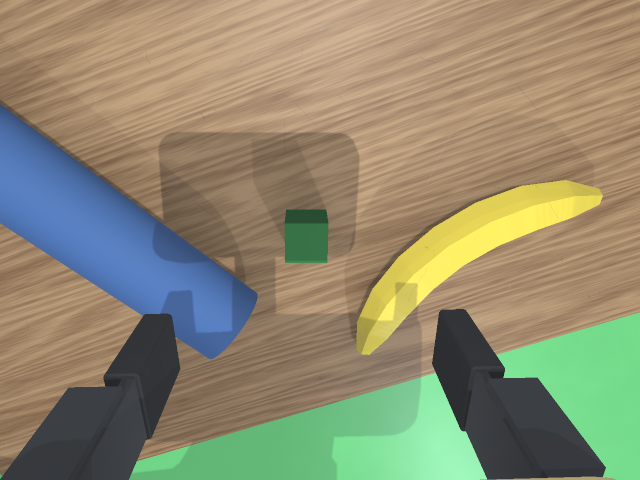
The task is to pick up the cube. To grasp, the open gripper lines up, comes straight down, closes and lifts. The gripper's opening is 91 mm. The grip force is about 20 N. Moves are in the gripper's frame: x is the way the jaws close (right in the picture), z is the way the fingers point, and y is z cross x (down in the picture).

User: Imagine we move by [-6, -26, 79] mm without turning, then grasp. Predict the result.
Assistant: It's held firmly, and lifts cleanly.

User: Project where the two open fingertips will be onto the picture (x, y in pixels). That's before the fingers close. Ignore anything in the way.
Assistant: [202, 204] and [382, 202]

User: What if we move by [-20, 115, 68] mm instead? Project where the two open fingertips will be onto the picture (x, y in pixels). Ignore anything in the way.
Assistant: [199, 431] and [348, 427]

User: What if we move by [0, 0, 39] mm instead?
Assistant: [202, 287] and [408, 284]

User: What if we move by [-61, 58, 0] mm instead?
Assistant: [40, 465] and [269, 459]

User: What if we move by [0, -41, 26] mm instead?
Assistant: [182, 208] and [426, 206]

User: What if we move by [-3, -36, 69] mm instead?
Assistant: [202, 189] and [394, 188]

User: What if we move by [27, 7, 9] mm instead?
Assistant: [258, 343] and [495, 338]

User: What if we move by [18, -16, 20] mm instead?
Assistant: [235, 274] and [470, 271]

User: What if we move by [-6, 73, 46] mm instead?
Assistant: [209, 405] and [382, 401]
